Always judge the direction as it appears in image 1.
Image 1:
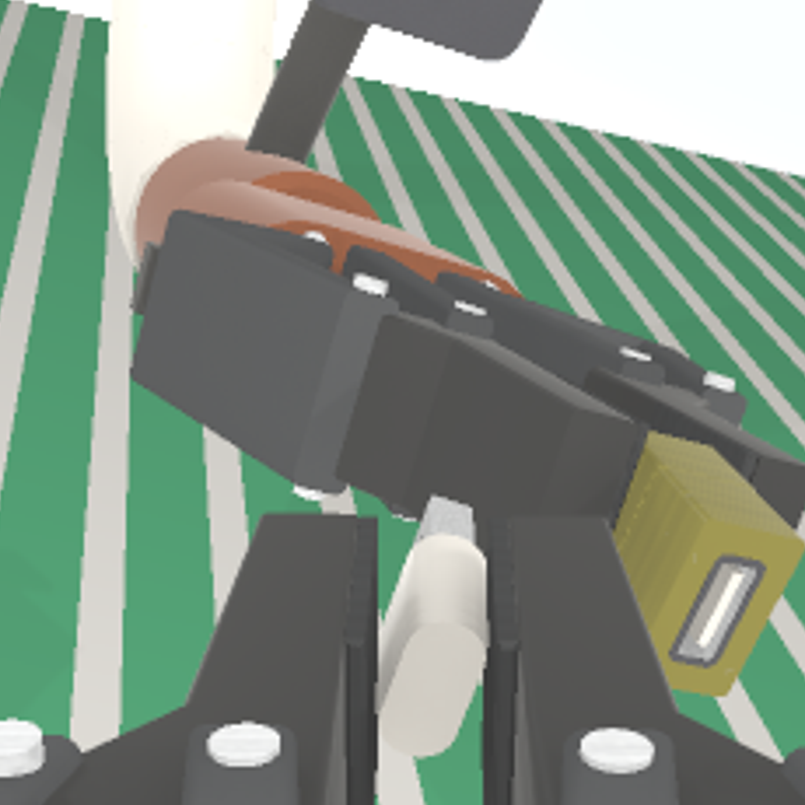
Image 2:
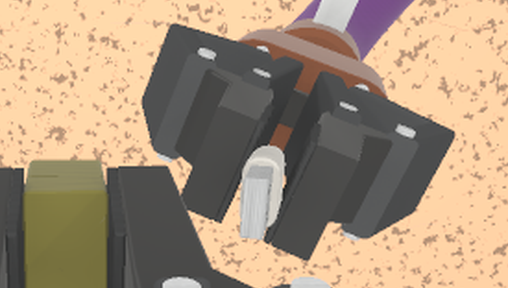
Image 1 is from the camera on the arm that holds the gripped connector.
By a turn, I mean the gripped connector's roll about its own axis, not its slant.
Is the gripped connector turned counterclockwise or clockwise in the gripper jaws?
clockwise
